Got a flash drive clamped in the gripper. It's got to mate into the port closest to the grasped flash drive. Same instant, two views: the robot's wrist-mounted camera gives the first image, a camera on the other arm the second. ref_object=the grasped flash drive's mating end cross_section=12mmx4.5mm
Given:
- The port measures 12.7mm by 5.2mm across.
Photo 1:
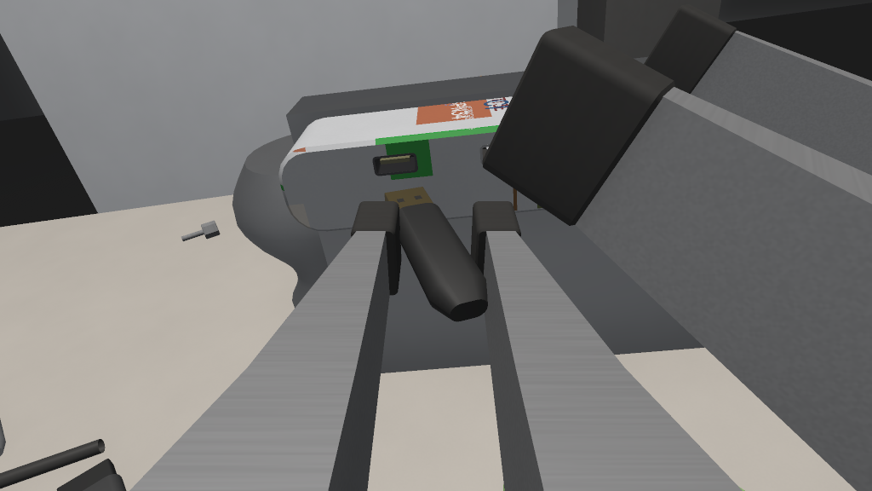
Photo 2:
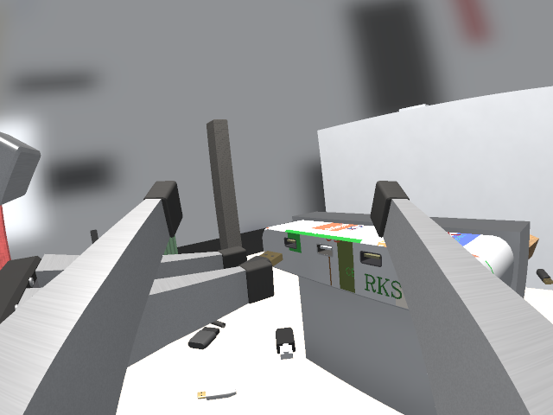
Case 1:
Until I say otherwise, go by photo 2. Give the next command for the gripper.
Swing the flash drive's tail end 12.2° up in the image and 16.2° away from the camera, pivoting on its tip. Turn it 6.4° counterclockwise, as seen from its tail end. Move the flash drive 0.51 cm up in the image and 0.16 cm away from the camera. Then guide it straight in.
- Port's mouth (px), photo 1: [395, 164]
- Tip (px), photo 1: [404, 195]
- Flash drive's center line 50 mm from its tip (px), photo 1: [467, 307]
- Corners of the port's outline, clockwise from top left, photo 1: [374, 159], [413, 154], [416, 170], [377, 174]
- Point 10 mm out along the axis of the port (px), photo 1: [393, 177]
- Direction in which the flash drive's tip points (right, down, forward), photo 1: [-0.33, -0.58, 0.75]
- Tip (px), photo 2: [275, 255]
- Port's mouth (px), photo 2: [290, 243]
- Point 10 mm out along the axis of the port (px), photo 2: [277, 246]
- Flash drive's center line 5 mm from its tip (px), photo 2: [270, 258]
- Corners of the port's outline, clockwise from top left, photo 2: [284, 238], [295, 240], [296, 248], [285, 245]
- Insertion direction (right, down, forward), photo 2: [0.84, -0.14, 0.52]
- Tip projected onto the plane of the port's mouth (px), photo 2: [293, 250]
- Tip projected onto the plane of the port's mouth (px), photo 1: [406, 176]
